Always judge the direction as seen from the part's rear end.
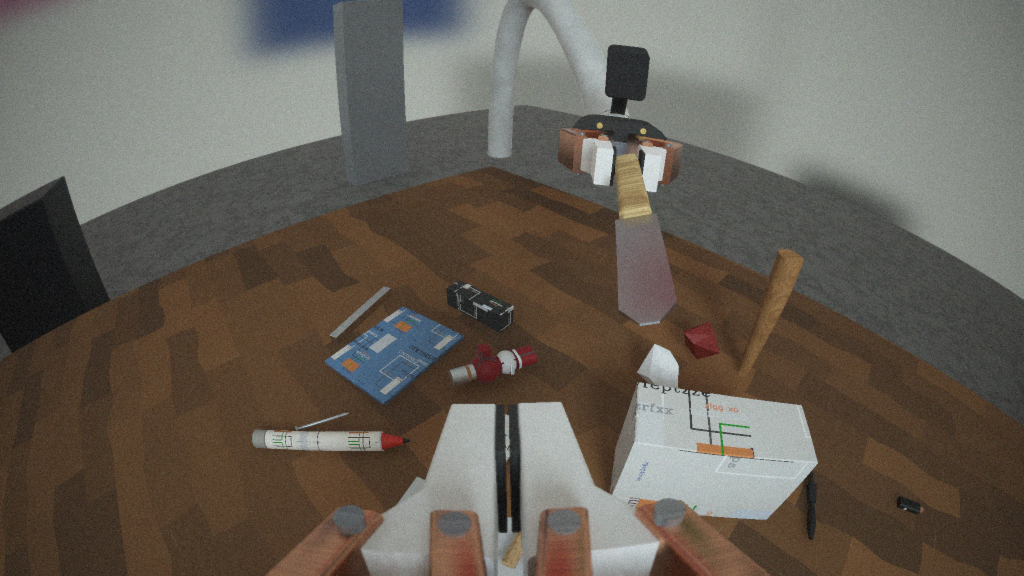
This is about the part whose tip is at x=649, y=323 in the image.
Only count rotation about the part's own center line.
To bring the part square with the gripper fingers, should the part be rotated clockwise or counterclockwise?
counterclockwise
